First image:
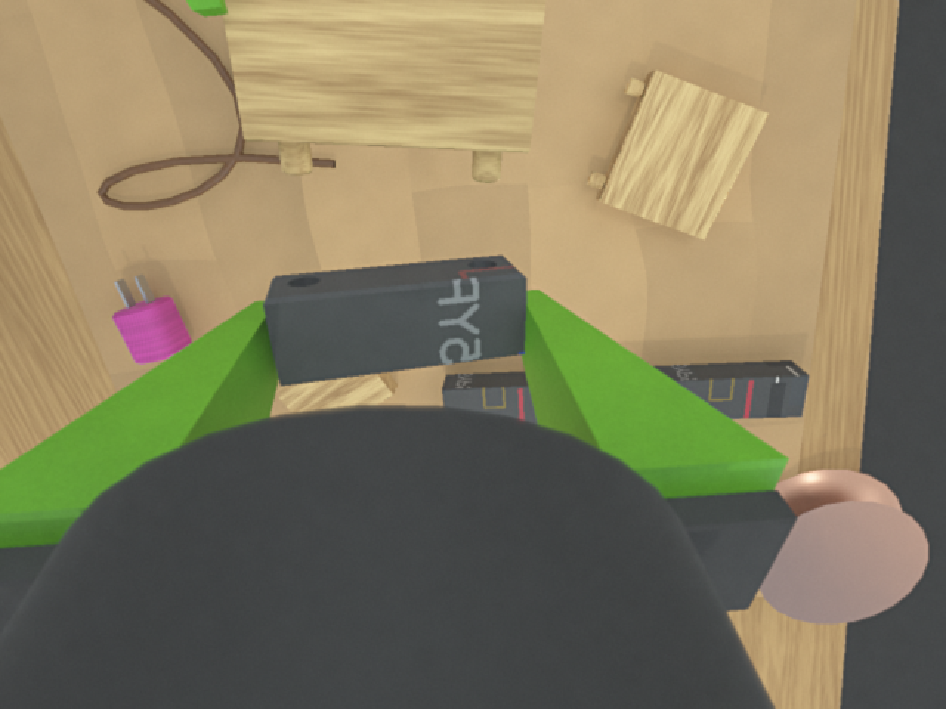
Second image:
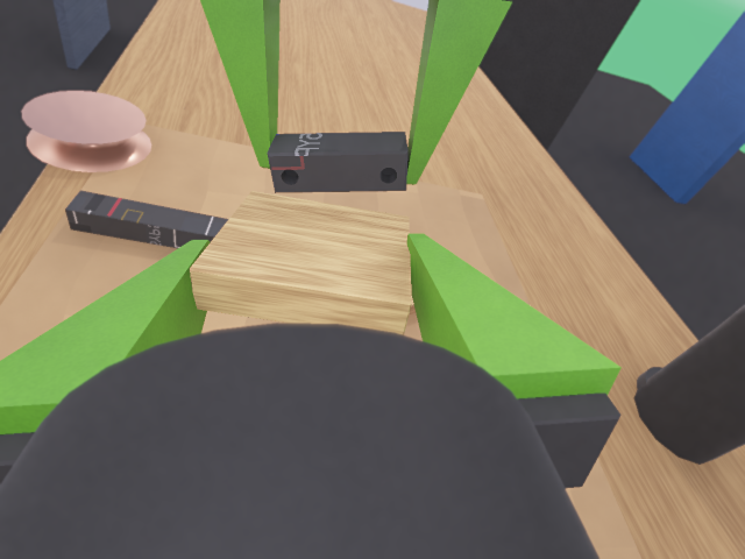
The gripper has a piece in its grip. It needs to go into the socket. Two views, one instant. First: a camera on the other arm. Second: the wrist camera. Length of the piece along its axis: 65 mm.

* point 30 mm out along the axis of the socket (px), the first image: [383, 143]
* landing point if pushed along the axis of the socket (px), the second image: [335, 184]
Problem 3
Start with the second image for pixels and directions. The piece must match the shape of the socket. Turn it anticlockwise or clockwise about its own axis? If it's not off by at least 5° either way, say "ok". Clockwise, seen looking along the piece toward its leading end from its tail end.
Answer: anticlockwise
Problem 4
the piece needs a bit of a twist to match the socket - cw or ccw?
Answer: ccw
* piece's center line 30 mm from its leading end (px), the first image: [389, 27]
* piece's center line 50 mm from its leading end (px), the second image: [309, 277]
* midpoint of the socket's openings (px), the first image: [395, 272]
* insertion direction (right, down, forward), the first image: [0.03, 0.90, 0.44]
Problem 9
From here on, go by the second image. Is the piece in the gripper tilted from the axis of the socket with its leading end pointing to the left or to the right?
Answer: right
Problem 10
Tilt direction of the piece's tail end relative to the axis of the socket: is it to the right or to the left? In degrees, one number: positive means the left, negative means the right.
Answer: 5
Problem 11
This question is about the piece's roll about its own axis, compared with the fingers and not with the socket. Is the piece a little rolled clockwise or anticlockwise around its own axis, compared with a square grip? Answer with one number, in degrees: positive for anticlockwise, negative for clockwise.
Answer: -7
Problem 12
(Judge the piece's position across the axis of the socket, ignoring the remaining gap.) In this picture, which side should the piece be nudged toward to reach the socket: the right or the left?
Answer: It should be nudged toward the right.
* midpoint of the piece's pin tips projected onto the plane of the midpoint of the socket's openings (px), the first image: [401, 267]
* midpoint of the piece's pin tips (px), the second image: [332, 211]
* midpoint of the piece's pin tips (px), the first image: [393, 176]
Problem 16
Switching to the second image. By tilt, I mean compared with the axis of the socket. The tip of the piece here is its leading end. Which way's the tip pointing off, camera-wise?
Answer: Away from the camera.
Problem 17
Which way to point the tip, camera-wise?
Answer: Toward the camera.
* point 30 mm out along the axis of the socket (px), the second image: [334, 213]
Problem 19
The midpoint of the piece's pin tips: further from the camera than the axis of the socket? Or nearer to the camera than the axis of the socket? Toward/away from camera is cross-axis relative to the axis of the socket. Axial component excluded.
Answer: further
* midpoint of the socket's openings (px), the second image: [339, 176]
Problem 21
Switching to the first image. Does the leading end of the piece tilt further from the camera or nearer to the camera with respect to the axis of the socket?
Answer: further
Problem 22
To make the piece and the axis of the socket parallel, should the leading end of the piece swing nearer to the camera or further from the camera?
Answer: nearer
